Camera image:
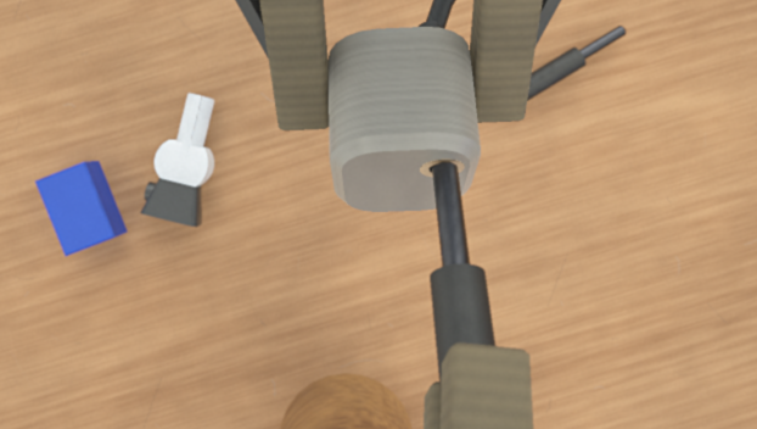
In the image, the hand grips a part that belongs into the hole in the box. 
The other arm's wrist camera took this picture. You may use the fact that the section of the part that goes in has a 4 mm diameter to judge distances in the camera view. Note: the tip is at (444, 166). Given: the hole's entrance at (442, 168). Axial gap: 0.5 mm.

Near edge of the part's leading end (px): (444, 161)
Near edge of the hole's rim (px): (441, 162)
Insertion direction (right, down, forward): [-0.02, -0.91, 0.41]
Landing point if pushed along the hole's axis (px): (444, 162)
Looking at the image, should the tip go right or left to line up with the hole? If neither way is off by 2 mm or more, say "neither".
neither
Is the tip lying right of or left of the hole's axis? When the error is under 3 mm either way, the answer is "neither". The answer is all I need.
neither
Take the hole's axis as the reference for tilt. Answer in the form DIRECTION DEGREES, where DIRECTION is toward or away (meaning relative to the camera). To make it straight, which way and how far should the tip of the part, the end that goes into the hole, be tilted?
toward 7.6
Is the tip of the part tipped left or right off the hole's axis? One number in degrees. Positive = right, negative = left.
-1.3
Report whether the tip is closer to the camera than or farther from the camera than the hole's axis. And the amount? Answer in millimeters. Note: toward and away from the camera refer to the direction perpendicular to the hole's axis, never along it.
Closer, 2.0 mm
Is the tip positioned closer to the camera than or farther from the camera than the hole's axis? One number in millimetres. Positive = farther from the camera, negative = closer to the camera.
-2.0
